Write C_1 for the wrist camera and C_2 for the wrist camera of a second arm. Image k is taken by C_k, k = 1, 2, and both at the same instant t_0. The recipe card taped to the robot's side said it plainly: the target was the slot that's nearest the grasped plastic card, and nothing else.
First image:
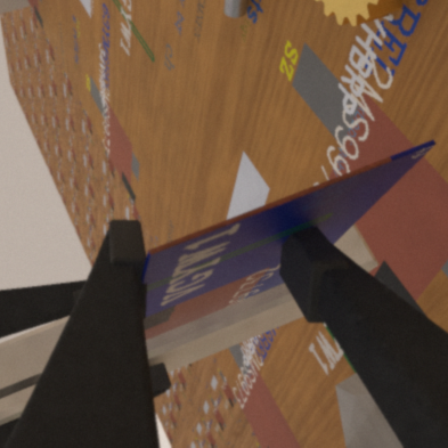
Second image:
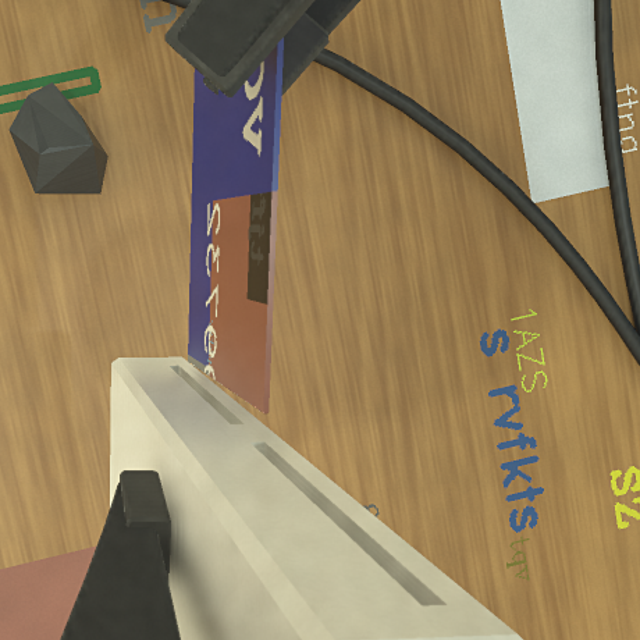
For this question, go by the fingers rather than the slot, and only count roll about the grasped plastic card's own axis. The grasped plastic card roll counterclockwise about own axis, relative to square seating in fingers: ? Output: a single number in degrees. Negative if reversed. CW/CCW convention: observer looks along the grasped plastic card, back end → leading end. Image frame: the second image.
+22
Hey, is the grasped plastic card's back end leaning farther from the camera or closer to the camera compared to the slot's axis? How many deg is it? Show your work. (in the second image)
Leading end at (221, 383)
50 mm back along its center line: (229, 108)
If it were straight, that would be at (231, 107)
The difference has a component of 0.8 px farther from the camera
At about 0.69 px/mm, that's 0.8 / 0.69 = 1.2 mm
Its back end leans asin(1.2 / 50) = 1° that way, so its leading end points closer to the camera
Final answer: Farther, 1°
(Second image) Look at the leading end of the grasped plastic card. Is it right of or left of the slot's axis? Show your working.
Leading end at (221, 383), slot at (200, 390)
Gap along the axis ≈ 3.6 mm
Pushed straight in, it lands at (220, 402)
Its miss has a component of 20.5 px right
Scale that way ≈ 5.17 px/mm
Offset = 20.5 / 5.17 = 4.0 mm
Final answer: Right
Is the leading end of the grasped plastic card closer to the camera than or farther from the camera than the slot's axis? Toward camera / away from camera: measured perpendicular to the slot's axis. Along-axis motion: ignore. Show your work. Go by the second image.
The second image: leading end at (221, 383), slot at (200, 390)
The first image: leading end at (214, 310), slot at (244, 294)
Let g be the gap along the axis, d the offset away from the second image's camera, and s the offset to the right in the second image
s ≈ 4.0 mm
In the second image it looks 1.4 mm out along the axis: 0.98 g + 0.21 d = 1.4
In the first image it looks -4.0 mm across the axis (right is positive): 0.67 d + 0.74 s = -4.0
Solving: g = 3.7 mm, d = -10.4 mm
Final answer: Closer
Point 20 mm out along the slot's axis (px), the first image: (258, 276)
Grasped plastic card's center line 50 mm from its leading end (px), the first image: (252, 258)
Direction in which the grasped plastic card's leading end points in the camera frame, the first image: [0.01, 0.45, 0.89]
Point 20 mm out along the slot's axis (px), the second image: (203, 291)
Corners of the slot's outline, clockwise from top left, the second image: (168, 365), (178, 365), (244, 424), (230, 424)
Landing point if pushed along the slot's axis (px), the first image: (212, 313)
